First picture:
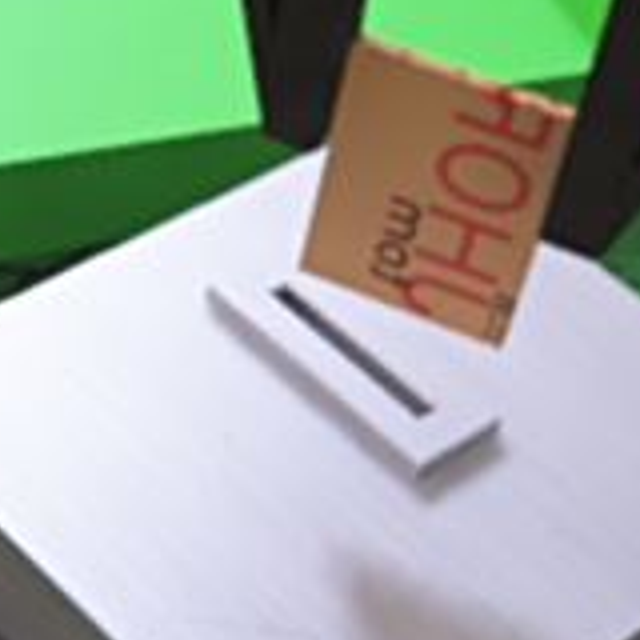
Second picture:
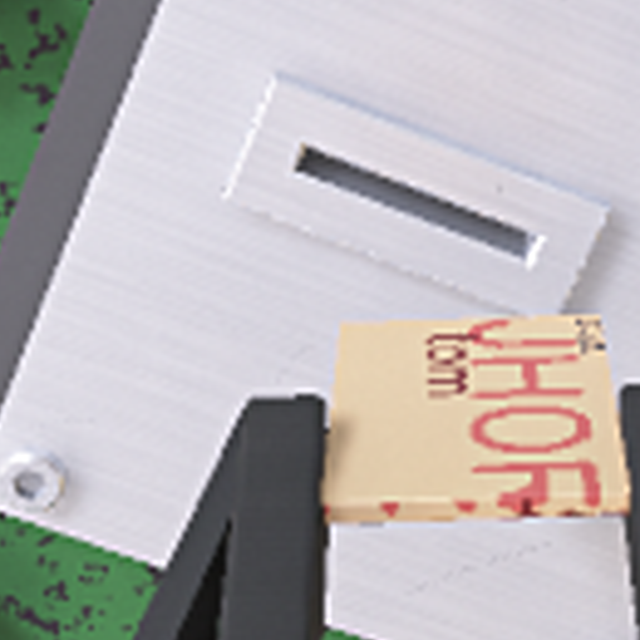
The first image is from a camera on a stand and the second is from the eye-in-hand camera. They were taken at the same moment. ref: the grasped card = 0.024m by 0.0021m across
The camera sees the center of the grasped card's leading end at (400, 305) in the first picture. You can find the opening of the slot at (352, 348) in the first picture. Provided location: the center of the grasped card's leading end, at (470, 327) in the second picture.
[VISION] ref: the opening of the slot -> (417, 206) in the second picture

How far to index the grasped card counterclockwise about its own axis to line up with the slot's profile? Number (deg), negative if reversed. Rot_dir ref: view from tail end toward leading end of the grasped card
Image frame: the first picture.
-25

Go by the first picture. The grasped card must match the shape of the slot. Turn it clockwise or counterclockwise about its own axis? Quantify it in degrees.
Clockwise, 25°

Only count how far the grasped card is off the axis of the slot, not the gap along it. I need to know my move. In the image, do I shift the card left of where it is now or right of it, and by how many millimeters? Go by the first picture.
Left of it, 4 mm

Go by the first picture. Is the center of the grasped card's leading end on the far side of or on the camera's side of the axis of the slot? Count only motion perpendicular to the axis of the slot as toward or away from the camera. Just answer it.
Camera's side

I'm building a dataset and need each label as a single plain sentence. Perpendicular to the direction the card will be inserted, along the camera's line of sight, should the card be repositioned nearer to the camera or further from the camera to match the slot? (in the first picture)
It should be repositioned further from the camera.

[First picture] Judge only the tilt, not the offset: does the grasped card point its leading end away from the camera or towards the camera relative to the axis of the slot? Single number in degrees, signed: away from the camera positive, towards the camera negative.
0
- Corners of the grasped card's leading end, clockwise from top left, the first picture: (302, 260), (505, 340), (499, 351), (296, 271)
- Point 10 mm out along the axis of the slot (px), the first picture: (370, 286)
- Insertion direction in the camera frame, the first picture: [-0.10, 0.70, 0.71]
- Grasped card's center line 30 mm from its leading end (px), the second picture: (475, 496)
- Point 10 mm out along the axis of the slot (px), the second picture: (416, 247)
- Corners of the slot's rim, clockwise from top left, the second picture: (305, 148), (538, 238), (527, 262), (294, 172)
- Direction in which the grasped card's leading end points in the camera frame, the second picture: [-0.03, -0.35, 0.94]
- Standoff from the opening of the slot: 14 mm
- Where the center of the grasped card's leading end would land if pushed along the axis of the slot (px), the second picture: (468, 263)
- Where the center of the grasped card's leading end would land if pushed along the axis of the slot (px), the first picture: (372, 397)
